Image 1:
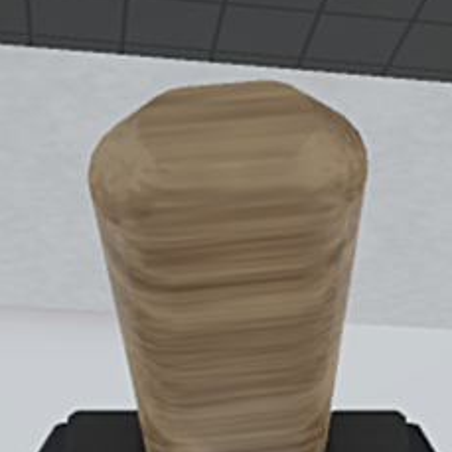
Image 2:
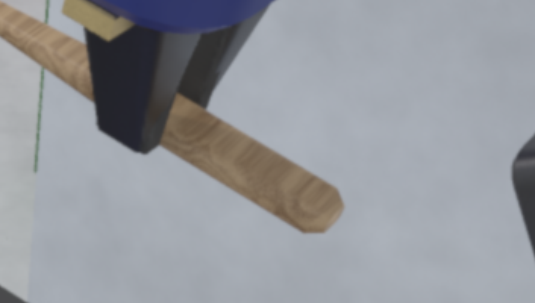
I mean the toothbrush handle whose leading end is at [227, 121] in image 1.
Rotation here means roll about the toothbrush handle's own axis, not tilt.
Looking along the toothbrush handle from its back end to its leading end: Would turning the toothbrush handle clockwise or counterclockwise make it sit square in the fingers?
Counterclockwise
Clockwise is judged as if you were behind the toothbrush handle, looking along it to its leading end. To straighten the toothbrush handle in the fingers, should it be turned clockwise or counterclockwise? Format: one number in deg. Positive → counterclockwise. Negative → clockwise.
6
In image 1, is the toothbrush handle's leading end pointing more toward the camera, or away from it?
Toward
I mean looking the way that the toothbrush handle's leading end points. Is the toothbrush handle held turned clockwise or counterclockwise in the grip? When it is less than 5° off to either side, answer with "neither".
Clockwise
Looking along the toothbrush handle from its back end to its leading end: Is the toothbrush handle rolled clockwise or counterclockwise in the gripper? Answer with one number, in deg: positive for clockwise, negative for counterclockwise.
6
